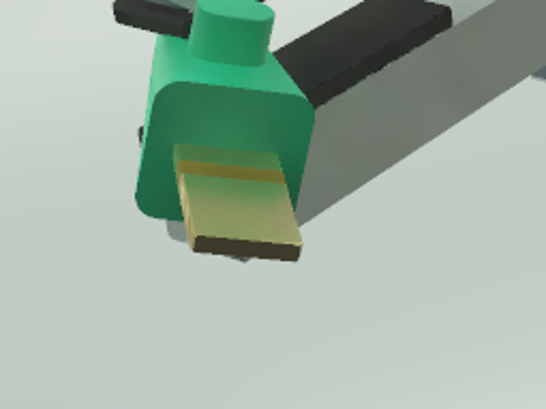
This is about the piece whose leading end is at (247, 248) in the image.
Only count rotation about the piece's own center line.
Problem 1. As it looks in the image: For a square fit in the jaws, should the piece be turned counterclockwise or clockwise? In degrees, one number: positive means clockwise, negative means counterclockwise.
-19.7
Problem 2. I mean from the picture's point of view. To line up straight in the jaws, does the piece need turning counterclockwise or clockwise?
Counterclockwise
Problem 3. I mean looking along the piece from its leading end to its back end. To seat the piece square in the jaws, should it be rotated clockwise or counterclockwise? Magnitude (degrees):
Counterclockwise, 19.7°
